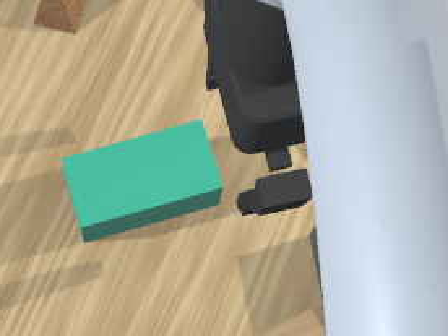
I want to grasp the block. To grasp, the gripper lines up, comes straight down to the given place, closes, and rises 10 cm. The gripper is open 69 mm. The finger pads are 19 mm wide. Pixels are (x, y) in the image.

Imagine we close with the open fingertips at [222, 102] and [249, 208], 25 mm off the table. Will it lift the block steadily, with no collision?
No
